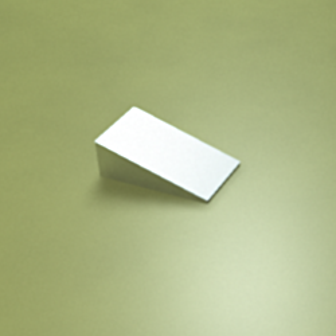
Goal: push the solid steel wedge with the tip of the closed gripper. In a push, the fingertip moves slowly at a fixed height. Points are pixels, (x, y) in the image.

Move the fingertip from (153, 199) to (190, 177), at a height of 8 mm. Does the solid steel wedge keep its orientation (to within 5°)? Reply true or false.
false
